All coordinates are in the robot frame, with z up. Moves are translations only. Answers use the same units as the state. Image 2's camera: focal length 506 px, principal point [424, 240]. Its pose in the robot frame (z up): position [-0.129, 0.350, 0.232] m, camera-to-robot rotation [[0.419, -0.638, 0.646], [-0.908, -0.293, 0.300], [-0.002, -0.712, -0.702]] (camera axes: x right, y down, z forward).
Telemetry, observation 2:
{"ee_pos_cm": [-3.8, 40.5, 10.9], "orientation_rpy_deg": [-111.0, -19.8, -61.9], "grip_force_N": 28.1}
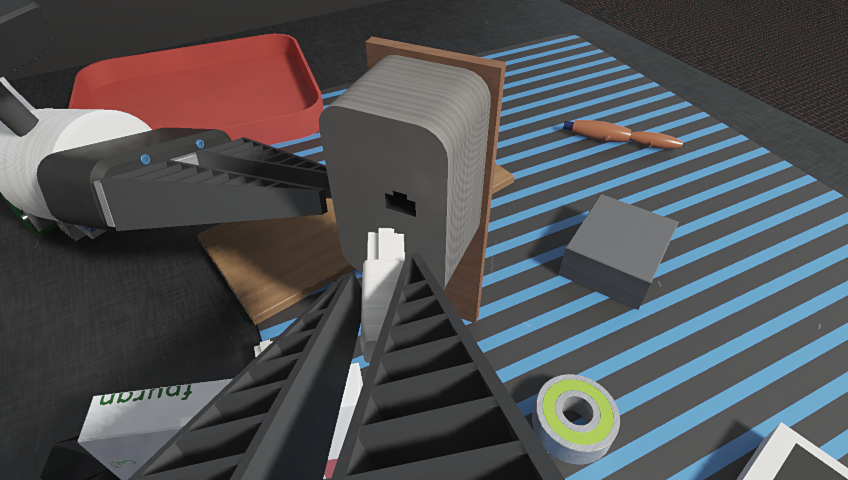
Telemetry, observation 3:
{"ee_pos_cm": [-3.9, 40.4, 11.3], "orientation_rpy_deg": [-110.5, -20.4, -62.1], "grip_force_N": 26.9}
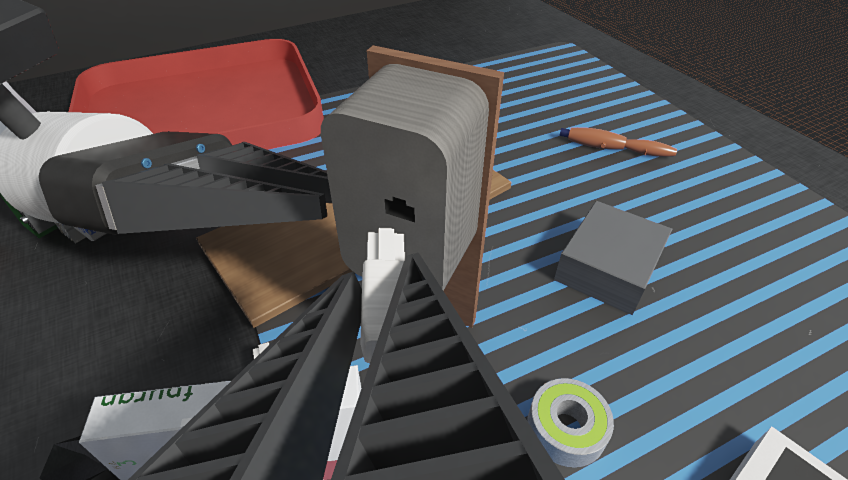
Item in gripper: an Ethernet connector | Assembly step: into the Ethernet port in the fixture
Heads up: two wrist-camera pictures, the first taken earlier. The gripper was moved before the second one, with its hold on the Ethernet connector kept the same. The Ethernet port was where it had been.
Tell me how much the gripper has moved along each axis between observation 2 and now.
[-0.1, -0.1, 0.4]
